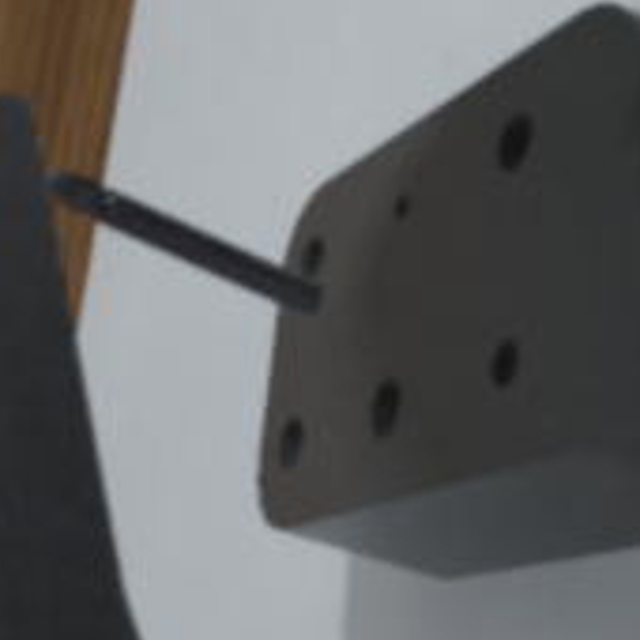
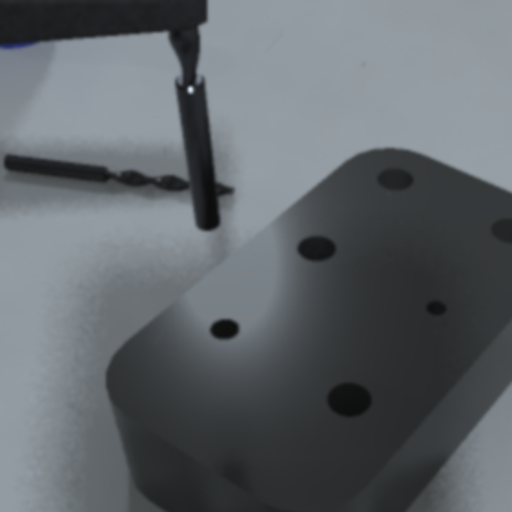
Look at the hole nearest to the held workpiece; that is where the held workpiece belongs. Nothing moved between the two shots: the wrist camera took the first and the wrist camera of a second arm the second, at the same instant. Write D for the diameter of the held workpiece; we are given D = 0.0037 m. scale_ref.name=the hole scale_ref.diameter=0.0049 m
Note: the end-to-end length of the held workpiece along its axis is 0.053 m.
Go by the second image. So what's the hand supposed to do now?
Swing the held workpiece's back end 7° away from the camera, pivoting on its leading end. Shift the held workpiece 1 mm right. Then guide it straight in.

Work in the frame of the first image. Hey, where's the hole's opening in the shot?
[504, 363]

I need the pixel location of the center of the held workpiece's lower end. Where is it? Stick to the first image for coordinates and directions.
[313, 301]

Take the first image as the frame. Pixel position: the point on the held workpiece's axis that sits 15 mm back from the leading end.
[182, 240]

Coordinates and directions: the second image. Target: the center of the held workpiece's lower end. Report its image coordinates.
[208, 223]

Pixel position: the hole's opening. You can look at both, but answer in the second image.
[224, 329]

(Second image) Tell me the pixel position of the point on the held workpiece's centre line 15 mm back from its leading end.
[197, 139]

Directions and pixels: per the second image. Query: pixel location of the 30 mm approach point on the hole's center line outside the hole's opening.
[207, 172]

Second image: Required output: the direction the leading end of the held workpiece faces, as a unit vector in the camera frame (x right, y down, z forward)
[-0.02, 0.52, 0.86]

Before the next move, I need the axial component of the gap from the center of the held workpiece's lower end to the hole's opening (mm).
22

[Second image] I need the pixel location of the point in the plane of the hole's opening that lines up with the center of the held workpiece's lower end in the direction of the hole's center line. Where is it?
[220, 331]

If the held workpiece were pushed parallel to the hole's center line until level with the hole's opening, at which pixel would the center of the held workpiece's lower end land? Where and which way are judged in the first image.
[508, 364]

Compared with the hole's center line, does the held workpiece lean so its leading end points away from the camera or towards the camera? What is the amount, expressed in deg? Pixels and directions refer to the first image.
3° away

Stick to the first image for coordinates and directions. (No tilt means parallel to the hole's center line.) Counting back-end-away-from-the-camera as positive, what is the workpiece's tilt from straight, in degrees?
-3 degrees
